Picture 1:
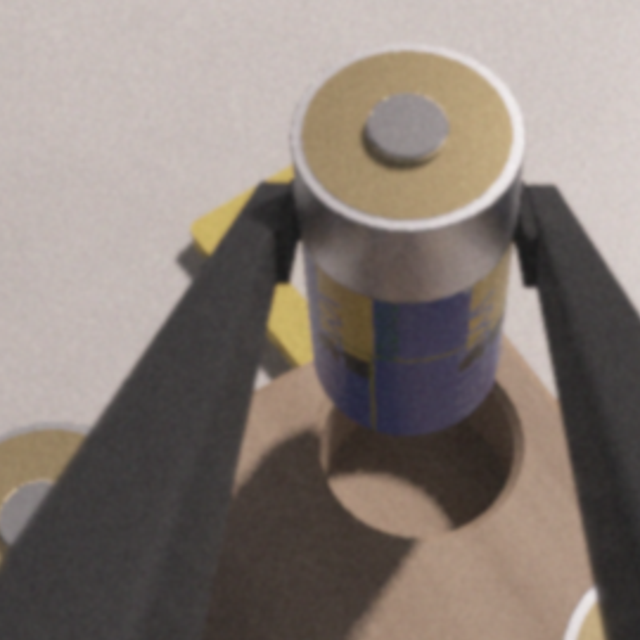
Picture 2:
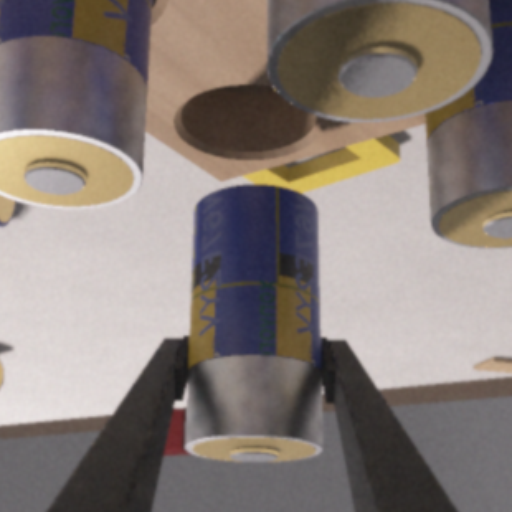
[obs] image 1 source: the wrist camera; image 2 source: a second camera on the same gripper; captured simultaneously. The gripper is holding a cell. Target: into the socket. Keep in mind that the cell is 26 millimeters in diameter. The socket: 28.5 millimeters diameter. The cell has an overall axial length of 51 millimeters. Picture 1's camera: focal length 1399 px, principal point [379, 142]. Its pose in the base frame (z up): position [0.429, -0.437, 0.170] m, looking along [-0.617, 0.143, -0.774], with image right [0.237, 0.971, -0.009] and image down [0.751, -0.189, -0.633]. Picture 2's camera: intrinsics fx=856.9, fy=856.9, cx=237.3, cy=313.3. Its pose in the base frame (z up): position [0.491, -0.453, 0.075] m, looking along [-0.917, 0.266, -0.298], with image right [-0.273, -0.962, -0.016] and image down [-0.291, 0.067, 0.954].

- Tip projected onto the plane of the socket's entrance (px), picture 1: [405, 411]
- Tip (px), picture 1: [406, 349]

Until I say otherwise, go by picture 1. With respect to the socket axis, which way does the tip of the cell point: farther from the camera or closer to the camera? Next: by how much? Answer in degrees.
2 deg farther
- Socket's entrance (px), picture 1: [417, 440]
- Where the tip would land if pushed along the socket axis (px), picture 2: [256, 136]
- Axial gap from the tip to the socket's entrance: 17.7 mm
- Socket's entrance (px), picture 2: [248, 125]
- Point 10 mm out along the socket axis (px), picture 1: [418, 407]
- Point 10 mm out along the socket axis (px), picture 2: [247, 168]
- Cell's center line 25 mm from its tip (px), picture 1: [406, 252]
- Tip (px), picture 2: [255, 212]

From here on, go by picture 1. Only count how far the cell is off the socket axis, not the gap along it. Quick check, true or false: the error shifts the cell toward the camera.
False

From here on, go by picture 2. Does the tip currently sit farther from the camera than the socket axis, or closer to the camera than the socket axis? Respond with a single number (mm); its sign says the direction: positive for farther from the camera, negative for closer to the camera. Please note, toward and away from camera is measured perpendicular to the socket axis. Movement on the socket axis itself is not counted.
4.7

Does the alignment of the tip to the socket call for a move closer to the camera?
Yes

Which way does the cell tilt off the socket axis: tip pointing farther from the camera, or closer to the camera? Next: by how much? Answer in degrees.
2 deg farther

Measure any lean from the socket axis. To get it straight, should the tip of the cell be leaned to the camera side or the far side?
Lean it 2° to the camera side.
